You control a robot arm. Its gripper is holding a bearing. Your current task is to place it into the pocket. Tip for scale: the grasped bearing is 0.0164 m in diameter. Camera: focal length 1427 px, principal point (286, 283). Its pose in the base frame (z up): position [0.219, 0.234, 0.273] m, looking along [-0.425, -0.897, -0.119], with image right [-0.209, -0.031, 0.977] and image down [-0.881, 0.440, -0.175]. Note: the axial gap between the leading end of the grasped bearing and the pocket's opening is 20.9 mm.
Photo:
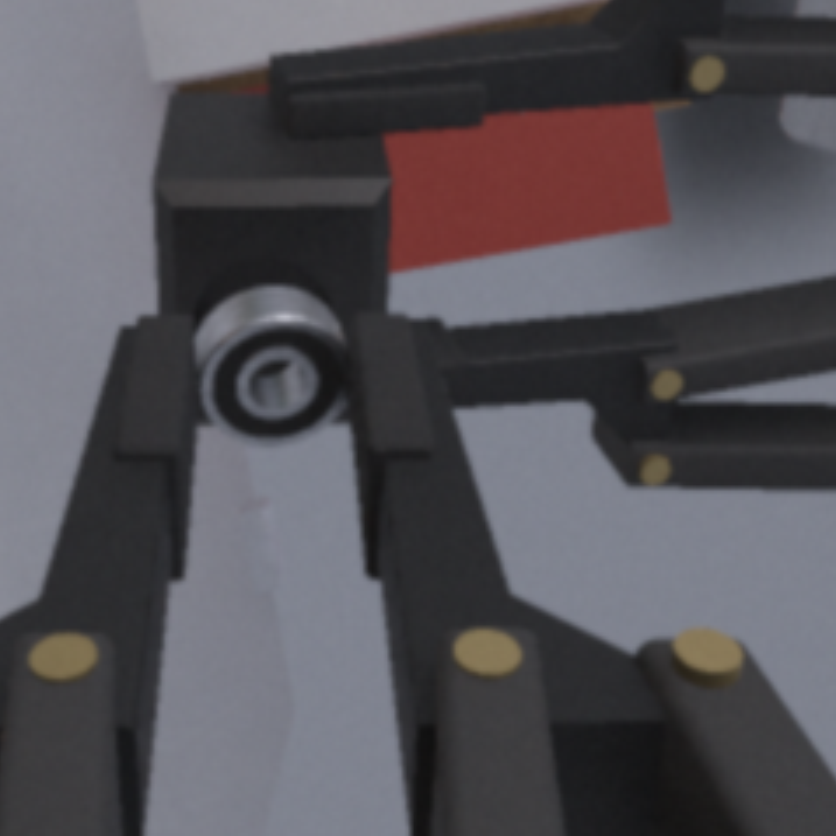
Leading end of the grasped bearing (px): (267, 353)
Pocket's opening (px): (263, 320)
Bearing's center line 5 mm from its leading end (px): (275, 378)
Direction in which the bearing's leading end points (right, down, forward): [-0.16, -0.48, 0.86]
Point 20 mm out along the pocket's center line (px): (262, 403)
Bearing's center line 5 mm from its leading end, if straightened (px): (267, 375)
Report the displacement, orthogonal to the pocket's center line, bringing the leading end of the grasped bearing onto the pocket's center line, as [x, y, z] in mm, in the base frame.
[-6.5, 0.1, -2.0]
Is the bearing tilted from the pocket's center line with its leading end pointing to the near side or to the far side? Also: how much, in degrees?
4° to the near side
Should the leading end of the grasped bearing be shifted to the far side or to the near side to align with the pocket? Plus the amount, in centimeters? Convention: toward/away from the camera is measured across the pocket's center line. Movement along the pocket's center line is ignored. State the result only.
0.67 cm to the far side
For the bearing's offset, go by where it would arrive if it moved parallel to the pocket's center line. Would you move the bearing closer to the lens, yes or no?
No
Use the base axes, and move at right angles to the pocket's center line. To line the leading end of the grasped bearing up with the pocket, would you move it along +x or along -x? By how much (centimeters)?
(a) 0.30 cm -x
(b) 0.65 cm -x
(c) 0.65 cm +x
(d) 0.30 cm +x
b
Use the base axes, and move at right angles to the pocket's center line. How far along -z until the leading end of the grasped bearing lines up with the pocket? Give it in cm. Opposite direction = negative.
+0.20
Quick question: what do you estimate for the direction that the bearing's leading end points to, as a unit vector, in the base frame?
[0.09, -0.98, -0.18]
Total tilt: 9°
